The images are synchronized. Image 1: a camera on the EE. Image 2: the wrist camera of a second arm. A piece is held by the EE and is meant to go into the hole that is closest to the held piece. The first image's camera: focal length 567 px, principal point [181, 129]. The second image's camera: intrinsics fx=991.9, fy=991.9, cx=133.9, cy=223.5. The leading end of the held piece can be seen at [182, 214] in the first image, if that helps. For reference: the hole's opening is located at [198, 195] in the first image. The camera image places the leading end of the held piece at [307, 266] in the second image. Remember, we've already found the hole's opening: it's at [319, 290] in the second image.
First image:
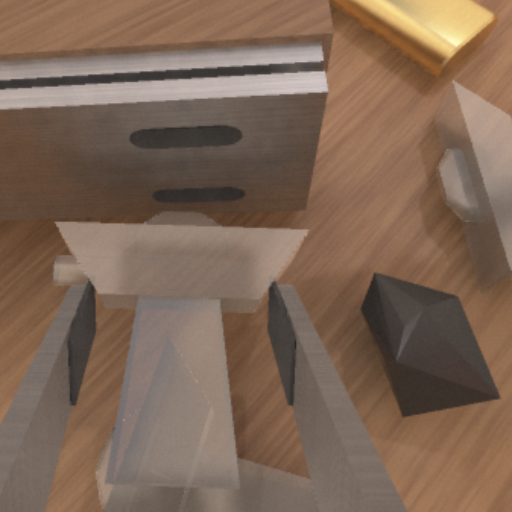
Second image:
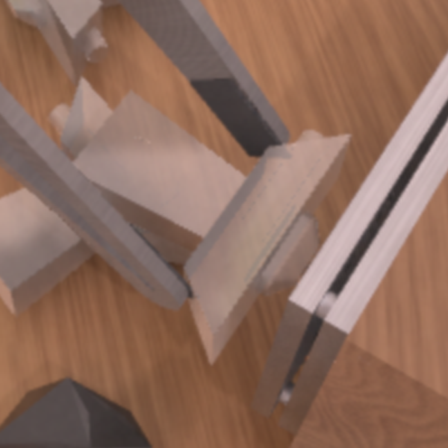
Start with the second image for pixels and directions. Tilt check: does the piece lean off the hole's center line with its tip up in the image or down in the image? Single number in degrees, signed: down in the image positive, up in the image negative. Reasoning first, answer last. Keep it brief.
Tip at [307, 266]
50 mm back along its center line: [127, 159]
If it were straight, that would be at [124, 162]
The difference has a component of 4.0 px up in the image
At about 4.16 px/mm, that's 4.0 / 4.16 = 1.0 mm
Its rear end leans asin(1.0 / 50) = 1° that way, so its tip points down in the image
Final answer: 1
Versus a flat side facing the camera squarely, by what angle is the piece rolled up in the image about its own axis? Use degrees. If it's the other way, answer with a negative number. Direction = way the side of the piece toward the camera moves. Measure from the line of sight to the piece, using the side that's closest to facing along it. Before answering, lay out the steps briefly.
Across its tip, its midline runs from [295, 284] to [319, 248]
Square to the camera, that would run from [295, 286] to [320, 246]
So it's rolled about 22° up in the image
Final answer: 22
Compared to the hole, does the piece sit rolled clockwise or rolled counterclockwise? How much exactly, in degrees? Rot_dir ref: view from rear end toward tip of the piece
Clockwise, 7 degrees
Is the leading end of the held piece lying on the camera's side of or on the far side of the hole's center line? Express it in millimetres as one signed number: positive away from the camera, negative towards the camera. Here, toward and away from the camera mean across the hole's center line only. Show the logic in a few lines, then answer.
The second image: tip at [307, 266], hole at [319, 290]
The first image: tip at [182, 214], hole at [198, 195]
Let g be the gap along the axis, d the offset away from the second image's camera, and s the offset downward in the second image
s ≈ -3.4 mm
In the second image it looks 4.8 mm out along the axis: 1.0 g - 0.07 d = 4.8
In the first image it looks 4.8 mm out along the axis: 0.91 g + 0.37 d + 0.16 s = 4.8
Solving: g = 5.0 mm, d = 2.3 mm
Final answer: 2.3
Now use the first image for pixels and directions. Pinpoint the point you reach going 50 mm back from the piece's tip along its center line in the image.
[174, 442]
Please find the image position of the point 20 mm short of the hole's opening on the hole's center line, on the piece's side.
[198, 273]
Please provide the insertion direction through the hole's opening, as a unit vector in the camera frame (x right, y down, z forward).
[0.01, -0.86, 0.51]
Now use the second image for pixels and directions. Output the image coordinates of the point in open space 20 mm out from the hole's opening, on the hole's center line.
[242, 245]
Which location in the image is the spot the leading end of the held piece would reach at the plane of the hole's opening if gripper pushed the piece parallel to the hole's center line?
[327, 277]
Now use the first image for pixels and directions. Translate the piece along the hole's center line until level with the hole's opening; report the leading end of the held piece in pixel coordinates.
[182, 196]
